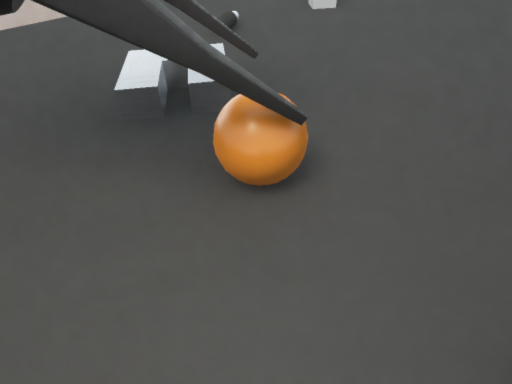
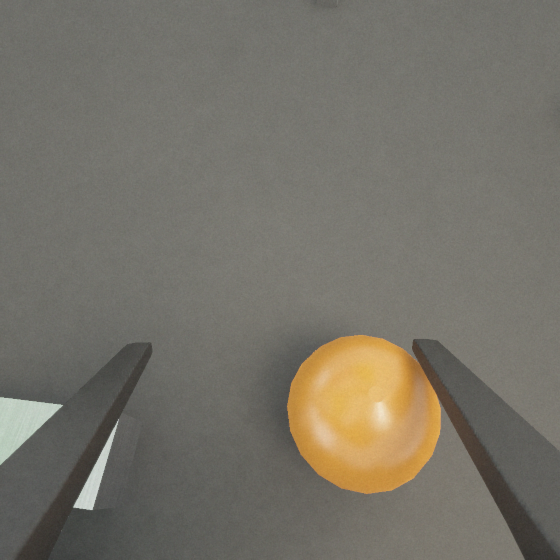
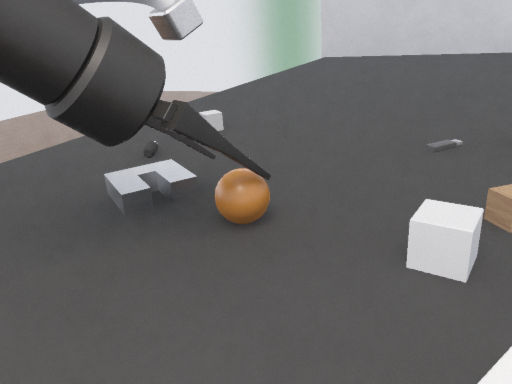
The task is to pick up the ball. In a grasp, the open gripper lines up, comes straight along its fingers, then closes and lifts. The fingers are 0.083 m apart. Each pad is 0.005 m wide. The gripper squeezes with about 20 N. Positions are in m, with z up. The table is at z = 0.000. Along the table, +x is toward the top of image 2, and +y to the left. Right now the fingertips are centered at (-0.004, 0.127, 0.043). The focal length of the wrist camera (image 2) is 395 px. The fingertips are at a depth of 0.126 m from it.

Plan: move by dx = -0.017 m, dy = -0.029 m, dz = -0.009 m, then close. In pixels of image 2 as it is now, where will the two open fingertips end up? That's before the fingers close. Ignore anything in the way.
(243, 406) and (503, 403)

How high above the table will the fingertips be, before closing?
0.033 m

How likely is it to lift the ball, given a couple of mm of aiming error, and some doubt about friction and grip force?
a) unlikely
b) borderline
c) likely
c

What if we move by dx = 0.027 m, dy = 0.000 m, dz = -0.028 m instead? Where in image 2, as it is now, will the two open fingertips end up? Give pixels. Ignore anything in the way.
(181, 306) and (382, 304)

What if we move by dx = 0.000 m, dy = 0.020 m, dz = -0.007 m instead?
(99, 354) and (347, 351)

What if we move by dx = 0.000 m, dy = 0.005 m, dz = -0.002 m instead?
(138, 349) and (393, 346)

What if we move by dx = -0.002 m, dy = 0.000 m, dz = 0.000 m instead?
(150, 354) and (413, 351)

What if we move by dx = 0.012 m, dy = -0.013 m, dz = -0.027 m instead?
(210, 339) and (422, 336)

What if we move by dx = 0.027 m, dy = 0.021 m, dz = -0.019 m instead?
(123, 295) and (333, 293)

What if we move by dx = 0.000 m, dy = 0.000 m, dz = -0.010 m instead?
(160, 356) and (404, 353)

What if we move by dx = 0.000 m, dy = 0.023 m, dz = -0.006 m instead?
(88, 353) and (337, 350)
